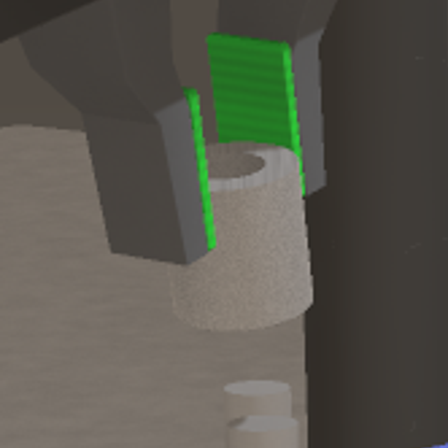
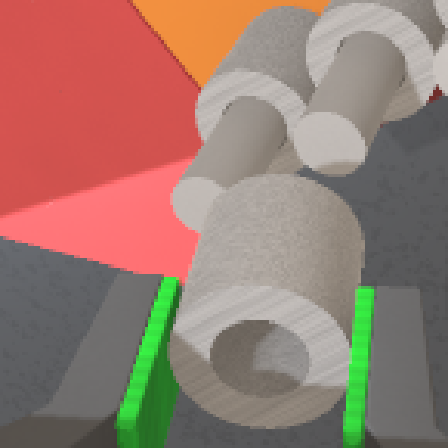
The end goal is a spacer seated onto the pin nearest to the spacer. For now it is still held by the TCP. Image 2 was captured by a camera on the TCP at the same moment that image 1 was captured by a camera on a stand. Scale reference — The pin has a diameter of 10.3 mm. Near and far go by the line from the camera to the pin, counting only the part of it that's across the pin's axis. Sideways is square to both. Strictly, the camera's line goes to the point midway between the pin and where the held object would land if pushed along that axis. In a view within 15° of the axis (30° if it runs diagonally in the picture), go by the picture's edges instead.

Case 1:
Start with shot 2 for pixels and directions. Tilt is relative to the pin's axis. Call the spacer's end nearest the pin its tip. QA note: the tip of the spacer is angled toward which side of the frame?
Left

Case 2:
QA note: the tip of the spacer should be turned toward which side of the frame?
Right

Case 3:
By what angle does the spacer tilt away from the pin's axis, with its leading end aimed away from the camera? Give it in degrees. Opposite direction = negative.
7

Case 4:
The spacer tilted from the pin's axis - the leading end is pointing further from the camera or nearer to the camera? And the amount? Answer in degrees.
Further, 7°
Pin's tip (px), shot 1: (262, 423)
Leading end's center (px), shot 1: (244, 305)
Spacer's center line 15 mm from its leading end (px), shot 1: (232, 210)
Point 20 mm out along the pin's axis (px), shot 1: (258, 291)
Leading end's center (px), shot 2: (283, 241)
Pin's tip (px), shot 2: (328, 144)
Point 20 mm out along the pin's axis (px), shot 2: (281, 234)
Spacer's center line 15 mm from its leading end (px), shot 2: (267, 318)
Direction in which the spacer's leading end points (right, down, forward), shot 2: [0.07, -0.49, 0.87]
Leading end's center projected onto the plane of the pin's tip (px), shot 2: (323, 163)
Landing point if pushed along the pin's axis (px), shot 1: (248, 419)
